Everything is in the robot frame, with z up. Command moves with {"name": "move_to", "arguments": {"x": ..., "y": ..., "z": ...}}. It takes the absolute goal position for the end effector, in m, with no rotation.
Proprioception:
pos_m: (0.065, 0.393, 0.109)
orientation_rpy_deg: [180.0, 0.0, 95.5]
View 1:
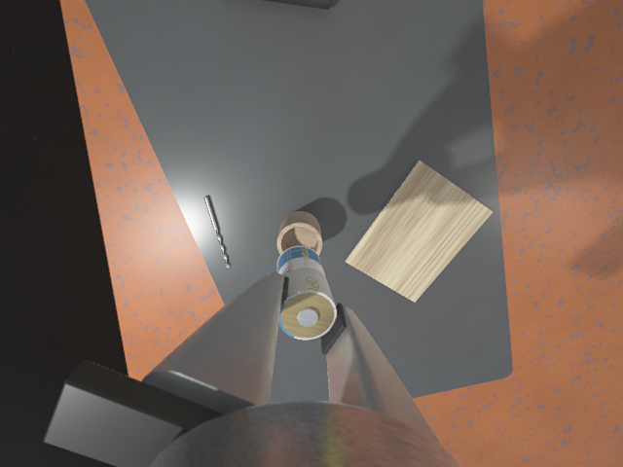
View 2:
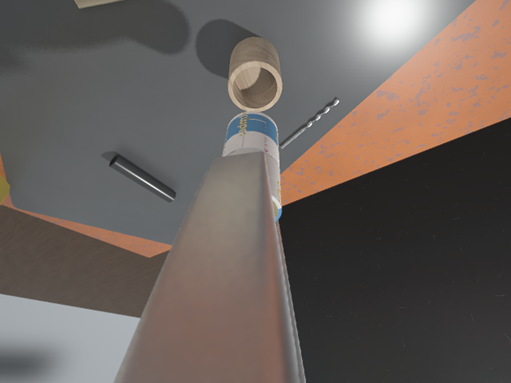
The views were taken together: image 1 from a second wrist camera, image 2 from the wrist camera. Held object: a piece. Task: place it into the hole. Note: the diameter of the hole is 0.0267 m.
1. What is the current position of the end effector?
(0.065, 0.393, 0.109)

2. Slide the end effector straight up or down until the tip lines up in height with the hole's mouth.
{"name": "move_to", "arguments": {"x": 0.065, "y": 0.393, "z": 0.070}}

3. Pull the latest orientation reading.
[180.0, 0.0, 95.5]
